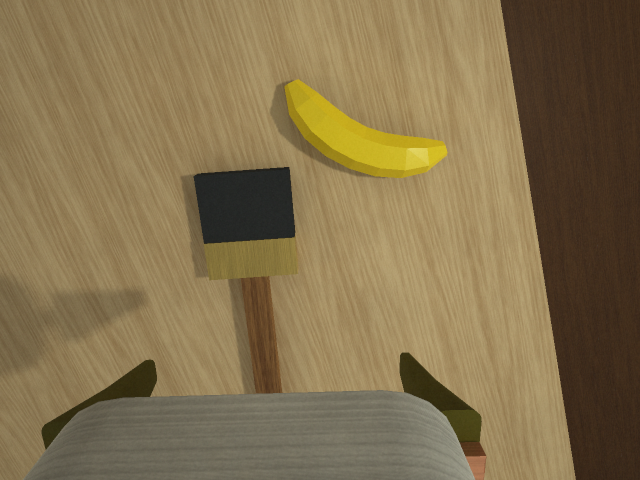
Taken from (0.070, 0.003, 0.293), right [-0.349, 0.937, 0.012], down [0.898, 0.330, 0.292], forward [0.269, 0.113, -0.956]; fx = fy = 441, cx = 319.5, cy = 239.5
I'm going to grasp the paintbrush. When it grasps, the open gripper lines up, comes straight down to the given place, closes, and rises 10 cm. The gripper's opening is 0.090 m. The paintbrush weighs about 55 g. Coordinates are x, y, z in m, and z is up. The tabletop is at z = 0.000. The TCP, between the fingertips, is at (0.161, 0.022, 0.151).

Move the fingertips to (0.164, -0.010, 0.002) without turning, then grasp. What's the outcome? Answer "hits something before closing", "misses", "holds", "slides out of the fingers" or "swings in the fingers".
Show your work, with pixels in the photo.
Open fingertips: (183, 234) and (315, 231)
Their height above the table: 0.002 m
Way in: clear.
The fingers overlap it by 0.011 m from their tips.
Width at the pads: 0.060 m
Once gripped, the pads press on it head-on.
Weight: about 55 g
Center of mass: (255, 275), 0.028 m horizontally from the middle of where it's gripped
The pads can hold that.
Answer: holds
